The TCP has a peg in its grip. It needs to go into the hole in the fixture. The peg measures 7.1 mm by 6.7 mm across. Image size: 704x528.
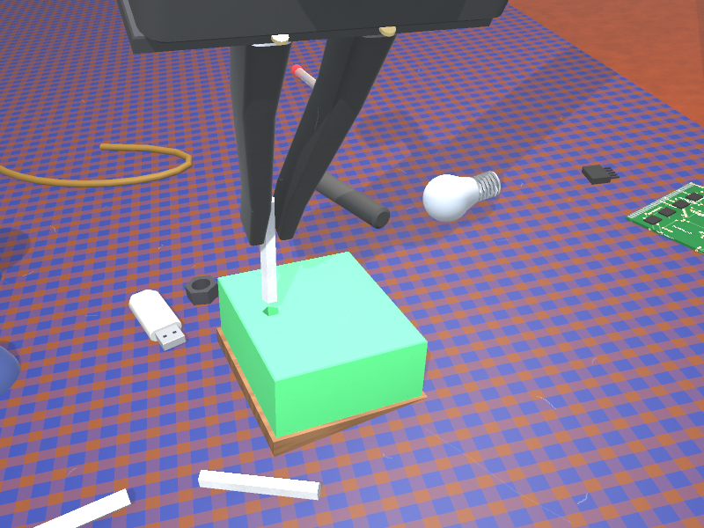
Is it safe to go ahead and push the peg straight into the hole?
Yes. It's lined up and straight, so guide it straight in.
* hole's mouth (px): [270, 311]
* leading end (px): [270, 298]
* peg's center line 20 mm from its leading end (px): [269, 261]
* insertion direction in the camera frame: [-0.04, 0.85, 0.52]
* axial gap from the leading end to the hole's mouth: 6.6 mm
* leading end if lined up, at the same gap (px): [270, 299]
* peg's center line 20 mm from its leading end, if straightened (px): [269, 261]
